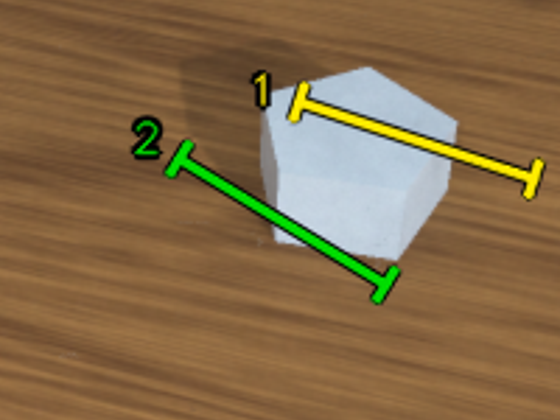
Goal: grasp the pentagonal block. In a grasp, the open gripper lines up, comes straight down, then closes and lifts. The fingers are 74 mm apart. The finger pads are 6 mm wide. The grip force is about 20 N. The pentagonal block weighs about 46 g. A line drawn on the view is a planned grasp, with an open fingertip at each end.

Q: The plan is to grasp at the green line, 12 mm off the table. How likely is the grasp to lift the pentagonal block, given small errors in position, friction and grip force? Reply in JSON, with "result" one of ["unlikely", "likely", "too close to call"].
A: {"result": "unlikely"}
